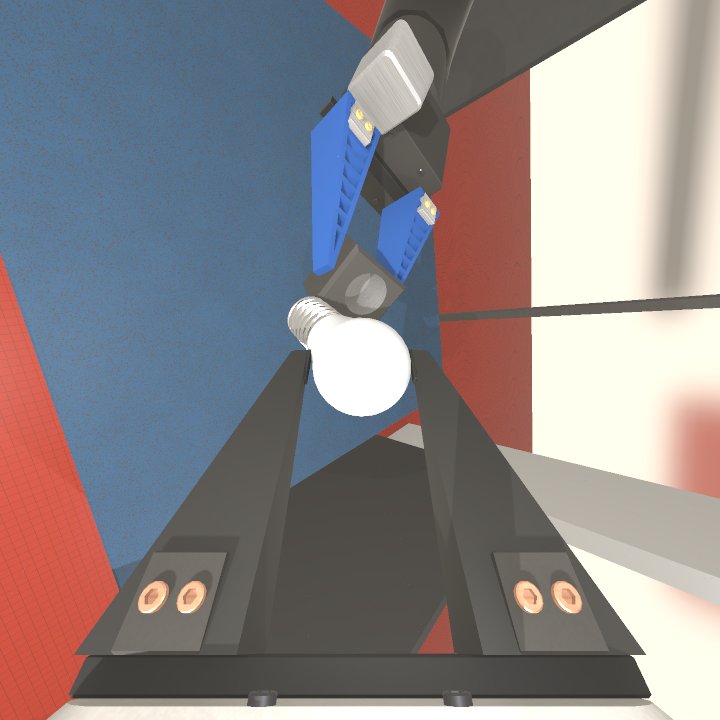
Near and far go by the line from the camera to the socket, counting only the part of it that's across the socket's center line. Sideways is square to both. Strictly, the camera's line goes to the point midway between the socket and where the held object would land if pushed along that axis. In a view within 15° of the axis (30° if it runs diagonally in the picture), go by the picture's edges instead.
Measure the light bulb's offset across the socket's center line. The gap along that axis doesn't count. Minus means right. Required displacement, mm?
-36 mm
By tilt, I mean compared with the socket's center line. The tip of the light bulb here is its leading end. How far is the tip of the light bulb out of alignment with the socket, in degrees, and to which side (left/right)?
13 degrees, left
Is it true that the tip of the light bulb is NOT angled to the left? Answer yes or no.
no
